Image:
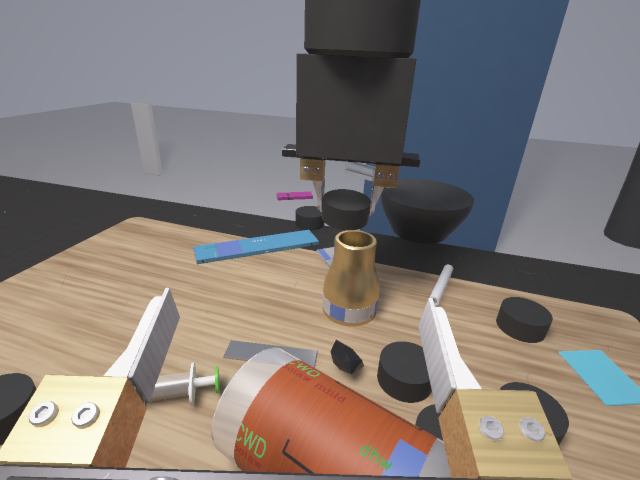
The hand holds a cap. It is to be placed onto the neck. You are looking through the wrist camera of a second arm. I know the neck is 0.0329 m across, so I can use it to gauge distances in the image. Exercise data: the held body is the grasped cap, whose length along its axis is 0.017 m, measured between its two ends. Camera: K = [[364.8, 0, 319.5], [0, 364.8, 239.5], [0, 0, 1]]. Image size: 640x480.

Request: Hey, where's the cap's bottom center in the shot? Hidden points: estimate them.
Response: x=344, y=218

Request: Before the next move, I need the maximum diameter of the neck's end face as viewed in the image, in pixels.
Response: 40

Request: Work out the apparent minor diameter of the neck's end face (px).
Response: 18

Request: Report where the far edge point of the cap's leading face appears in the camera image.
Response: x=345, y=208

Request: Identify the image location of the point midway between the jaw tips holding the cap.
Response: x=345, y=211

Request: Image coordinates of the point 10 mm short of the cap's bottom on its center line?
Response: x=346, y=207

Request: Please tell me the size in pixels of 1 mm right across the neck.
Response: 1.3

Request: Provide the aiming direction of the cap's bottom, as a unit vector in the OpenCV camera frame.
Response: [-0.08, 0.84, 0.54]

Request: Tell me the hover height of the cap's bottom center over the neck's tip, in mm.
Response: 10.5

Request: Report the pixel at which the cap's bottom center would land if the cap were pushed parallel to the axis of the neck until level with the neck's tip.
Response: x=343, y=230

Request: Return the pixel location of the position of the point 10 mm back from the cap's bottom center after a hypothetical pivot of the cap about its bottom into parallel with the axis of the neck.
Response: x=345, y=207

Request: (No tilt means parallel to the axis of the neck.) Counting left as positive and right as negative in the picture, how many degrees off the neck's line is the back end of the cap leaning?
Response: -3°

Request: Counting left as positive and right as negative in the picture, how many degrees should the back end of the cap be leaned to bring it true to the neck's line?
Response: 3°

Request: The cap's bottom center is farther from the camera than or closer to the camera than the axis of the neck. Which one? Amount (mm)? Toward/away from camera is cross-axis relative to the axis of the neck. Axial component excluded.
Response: 13.4 mm farther

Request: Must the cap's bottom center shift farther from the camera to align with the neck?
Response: No

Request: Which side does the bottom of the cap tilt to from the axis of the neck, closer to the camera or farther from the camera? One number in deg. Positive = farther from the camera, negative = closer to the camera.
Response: 5

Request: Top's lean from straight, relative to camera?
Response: 5° toward the camera.

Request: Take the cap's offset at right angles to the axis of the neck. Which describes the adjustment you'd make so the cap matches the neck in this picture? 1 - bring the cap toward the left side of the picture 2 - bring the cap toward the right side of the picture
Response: 2

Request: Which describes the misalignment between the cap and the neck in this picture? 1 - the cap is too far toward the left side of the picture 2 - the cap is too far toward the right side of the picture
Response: 1

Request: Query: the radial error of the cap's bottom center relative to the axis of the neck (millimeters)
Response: 16.8
